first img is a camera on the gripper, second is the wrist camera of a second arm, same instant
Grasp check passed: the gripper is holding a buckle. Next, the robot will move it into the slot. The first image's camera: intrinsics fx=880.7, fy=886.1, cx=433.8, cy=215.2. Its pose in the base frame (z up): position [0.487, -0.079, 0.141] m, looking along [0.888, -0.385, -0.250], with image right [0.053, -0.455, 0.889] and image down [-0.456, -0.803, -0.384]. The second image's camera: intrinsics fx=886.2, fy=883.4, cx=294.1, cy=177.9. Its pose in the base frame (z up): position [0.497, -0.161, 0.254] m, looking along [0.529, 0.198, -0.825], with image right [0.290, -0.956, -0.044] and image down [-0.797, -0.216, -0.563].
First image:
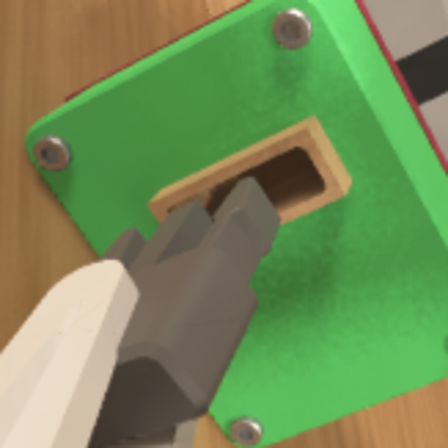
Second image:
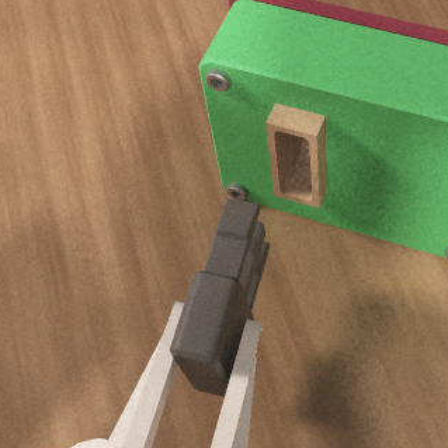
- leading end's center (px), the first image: (200, 226)
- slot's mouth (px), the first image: (245, 200)
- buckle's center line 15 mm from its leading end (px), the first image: (157, 291)
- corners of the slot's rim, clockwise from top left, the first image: (162, 209), (302, 143), (329, 190), (191, 253)
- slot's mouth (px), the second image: (293, 167)
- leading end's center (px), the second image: (249, 223)
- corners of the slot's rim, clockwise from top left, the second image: (273, 129), (309, 139), (312, 202), (280, 193)
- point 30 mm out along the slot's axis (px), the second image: (247, 271)
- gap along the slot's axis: 0.0187 m
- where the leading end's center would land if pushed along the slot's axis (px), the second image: (278, 160)
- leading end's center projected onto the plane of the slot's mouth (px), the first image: (238, 176)
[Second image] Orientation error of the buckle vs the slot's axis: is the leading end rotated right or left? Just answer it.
left
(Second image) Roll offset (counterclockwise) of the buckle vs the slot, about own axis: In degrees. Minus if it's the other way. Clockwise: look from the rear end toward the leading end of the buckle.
0
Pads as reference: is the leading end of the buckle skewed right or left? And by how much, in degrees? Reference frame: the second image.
right, 1 degree
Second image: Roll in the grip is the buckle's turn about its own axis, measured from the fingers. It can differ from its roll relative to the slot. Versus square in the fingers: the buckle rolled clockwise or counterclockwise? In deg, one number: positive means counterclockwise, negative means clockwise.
10
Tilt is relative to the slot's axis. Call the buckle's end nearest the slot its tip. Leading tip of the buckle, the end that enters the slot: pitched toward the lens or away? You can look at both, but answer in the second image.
Toward the lens
